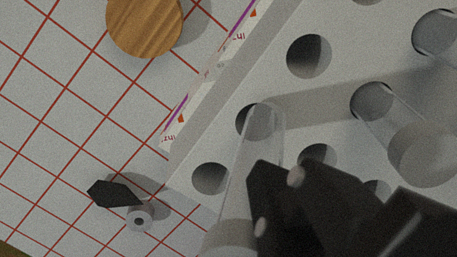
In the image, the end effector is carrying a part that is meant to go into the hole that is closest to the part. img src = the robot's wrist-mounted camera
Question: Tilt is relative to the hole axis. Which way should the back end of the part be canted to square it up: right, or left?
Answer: It should be canted right.
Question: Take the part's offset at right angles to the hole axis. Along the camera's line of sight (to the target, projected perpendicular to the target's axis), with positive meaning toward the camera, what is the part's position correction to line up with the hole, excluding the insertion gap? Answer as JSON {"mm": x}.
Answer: {"mm": -2.0}
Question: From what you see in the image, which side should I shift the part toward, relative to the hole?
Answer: The left
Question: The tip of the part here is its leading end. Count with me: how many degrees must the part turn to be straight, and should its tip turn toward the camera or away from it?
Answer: 4 degrees, toward the camera.
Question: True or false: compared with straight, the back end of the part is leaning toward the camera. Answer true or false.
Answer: true
